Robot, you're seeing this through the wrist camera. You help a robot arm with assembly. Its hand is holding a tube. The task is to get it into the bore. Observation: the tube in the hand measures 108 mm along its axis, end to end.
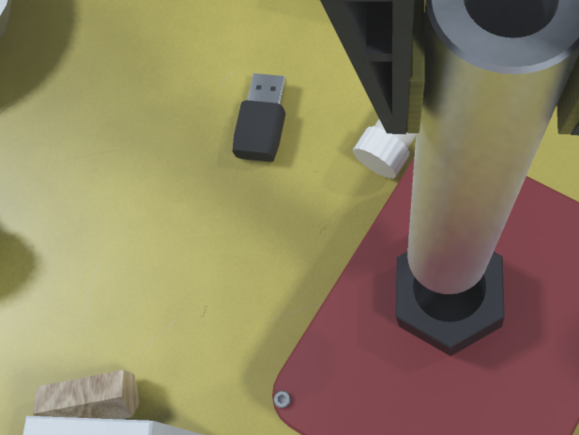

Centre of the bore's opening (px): (449, 286)
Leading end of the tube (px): (447, 254)
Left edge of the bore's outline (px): (413, 286)
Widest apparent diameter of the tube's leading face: 81 px
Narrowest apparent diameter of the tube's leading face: 77 px
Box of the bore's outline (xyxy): [413, 251, 486, 321]
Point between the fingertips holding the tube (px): (487, 82)
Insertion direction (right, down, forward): [0.08, 0.33, 0.94]
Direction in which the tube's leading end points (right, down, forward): [0.00, 0.31, 0.95]
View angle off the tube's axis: 17°

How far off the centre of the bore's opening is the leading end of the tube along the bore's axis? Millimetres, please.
Unclear when looking along the axis: roughly 24 to 47 mm. A side view would help.
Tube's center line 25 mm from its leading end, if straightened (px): (446, 220)
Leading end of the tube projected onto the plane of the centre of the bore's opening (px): (449, 287)

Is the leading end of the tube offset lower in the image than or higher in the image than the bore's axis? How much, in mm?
0.4 mm lower

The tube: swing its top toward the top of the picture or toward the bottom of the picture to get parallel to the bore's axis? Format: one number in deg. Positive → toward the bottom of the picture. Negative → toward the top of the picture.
-1

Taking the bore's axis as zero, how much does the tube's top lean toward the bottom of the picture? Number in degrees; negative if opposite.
1
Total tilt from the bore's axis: 5°
